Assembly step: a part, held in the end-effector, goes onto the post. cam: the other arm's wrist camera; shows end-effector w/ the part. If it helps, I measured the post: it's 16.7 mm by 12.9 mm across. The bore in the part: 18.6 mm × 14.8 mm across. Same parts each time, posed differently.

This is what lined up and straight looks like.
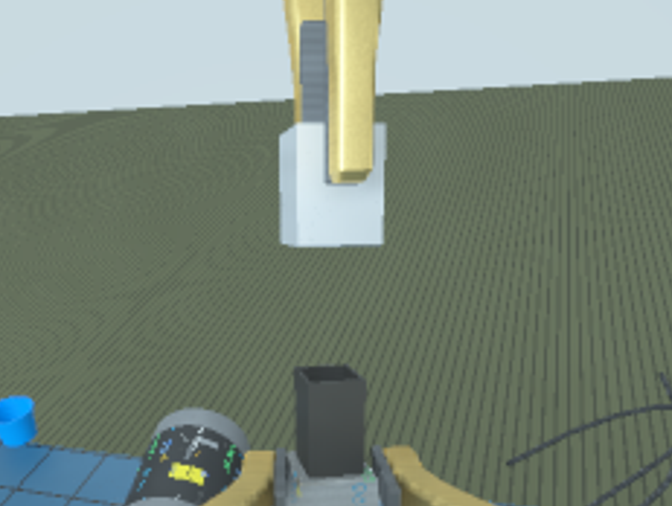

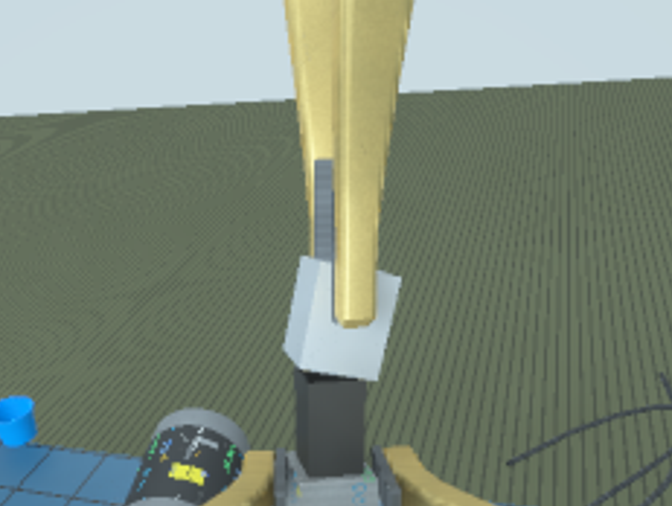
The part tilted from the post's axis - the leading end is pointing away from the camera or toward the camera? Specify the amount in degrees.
3 deg toward
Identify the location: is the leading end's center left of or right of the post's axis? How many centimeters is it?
0.02 cm left
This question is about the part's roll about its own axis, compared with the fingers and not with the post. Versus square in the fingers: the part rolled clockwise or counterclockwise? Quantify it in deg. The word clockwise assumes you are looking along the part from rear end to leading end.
3 deg counterclockwise
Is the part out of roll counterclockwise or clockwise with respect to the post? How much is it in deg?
0 deg
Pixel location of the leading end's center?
[327, 365]
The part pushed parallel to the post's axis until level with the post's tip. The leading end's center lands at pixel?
[327, 373]

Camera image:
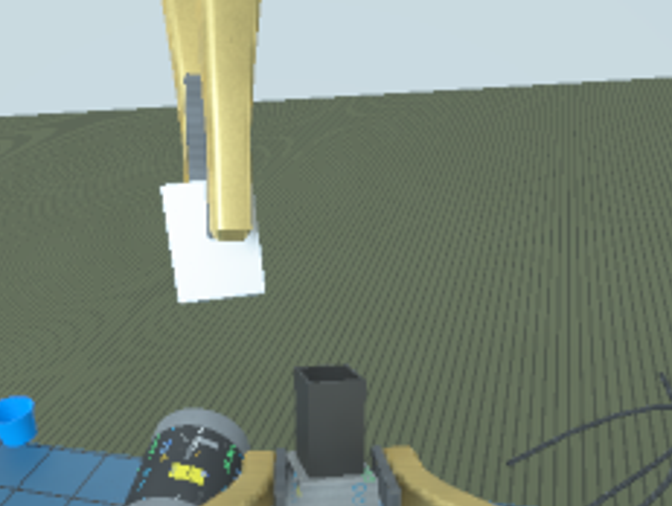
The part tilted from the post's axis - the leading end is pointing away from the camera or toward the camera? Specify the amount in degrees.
1 deg toward
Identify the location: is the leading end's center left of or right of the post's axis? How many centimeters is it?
2.29 cm left
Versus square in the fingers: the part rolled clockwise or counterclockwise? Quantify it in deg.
10 deg clockwise
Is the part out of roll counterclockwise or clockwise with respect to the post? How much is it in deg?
5 deg clockwise
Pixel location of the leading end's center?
[222, 293]
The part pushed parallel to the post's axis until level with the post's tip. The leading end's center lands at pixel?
[227, 378]

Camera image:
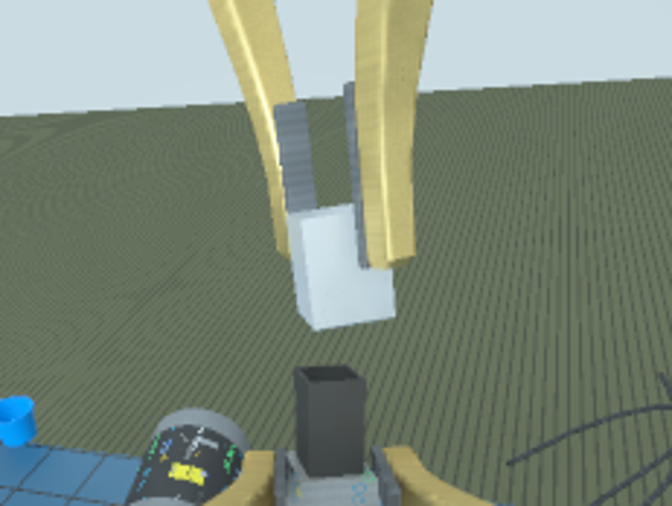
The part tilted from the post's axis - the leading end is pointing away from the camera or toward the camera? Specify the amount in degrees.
4 deg away
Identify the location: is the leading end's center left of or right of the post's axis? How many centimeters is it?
0.34 cm right
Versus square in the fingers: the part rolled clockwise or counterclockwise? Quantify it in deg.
21 deg clockwise
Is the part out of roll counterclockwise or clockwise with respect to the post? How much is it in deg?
2 deg clockwise
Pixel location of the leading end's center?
[343, 315]
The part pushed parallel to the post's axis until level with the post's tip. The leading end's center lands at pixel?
[343, 372]

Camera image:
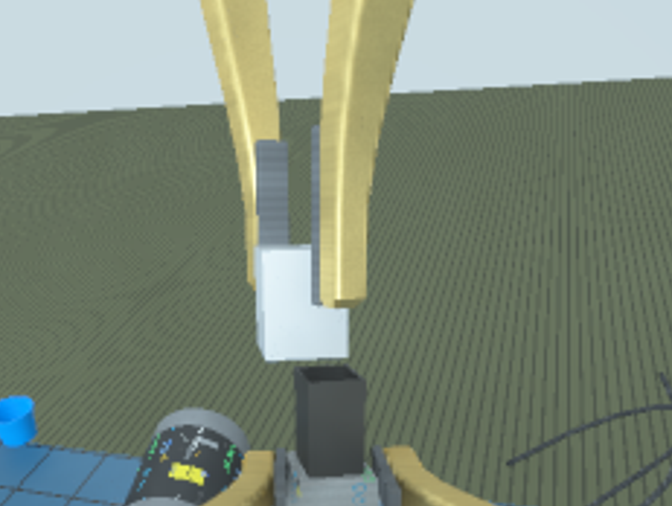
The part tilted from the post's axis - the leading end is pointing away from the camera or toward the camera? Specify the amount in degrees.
0 deg
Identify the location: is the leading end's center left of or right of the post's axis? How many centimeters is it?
0.64 cm left
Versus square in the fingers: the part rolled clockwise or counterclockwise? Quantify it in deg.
18 deg clockwise
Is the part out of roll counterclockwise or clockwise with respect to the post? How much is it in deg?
3 deg clockwise
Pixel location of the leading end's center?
[299, 350]
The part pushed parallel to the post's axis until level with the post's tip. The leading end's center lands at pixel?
[300, 374]
